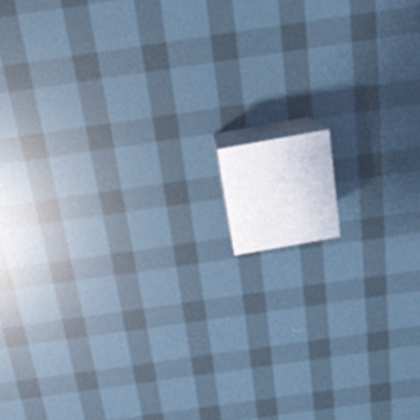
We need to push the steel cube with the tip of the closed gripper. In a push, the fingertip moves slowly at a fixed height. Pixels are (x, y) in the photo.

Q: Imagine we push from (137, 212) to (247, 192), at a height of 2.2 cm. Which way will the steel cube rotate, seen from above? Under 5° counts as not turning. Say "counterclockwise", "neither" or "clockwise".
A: neither
